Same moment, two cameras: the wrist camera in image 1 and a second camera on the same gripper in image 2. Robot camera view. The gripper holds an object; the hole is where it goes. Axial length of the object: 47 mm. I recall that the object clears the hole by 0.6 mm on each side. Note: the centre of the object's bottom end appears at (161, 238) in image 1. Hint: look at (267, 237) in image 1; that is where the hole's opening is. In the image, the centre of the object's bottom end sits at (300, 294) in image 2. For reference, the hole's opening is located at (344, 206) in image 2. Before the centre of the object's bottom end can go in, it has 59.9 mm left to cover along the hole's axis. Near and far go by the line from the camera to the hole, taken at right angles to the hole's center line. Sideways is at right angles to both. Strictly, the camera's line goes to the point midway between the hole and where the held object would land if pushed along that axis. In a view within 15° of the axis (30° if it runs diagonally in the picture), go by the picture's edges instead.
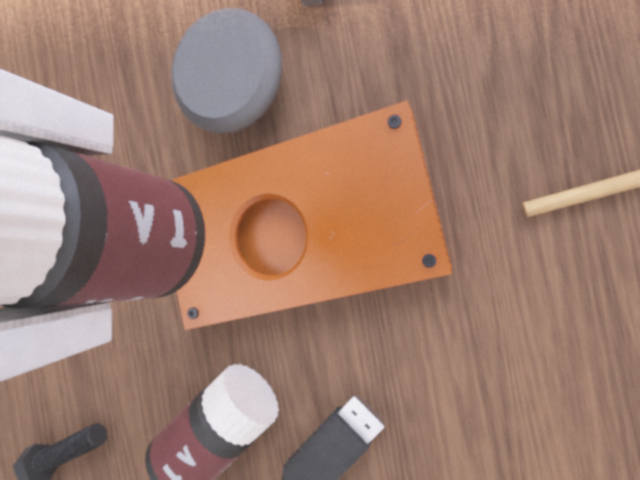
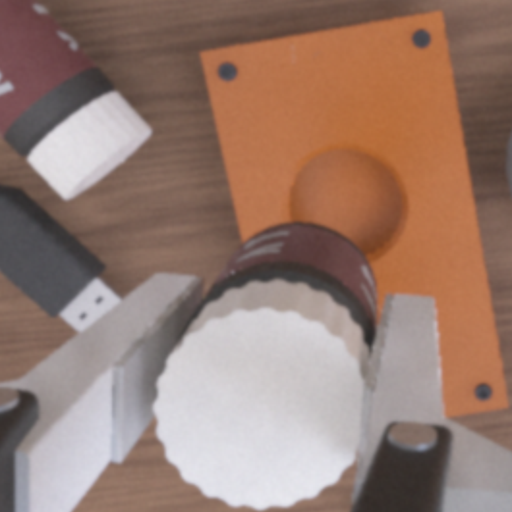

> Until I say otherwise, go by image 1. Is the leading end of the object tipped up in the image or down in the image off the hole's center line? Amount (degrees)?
5° down
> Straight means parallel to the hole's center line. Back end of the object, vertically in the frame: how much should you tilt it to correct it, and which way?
5°, down
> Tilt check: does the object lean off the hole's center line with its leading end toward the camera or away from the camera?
toward
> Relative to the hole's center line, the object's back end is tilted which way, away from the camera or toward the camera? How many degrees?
3° away
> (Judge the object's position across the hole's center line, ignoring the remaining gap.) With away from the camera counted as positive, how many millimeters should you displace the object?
1.3 mm
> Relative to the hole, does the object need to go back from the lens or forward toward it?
Back from the lens, 1.3 mm.
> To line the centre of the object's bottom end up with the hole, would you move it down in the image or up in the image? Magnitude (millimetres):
0.0 mm
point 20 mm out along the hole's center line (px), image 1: (240, 237)
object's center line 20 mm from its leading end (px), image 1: (87, 230)
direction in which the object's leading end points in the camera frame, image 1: [0.36, 0.07, 0.93]
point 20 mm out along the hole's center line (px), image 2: (332, 227)
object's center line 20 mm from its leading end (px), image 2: (287, 333)
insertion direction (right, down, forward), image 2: [0.00, -0.19, 0.98]
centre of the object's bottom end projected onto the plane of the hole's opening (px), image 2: (344, 211)
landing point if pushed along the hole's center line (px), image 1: (270, 237)
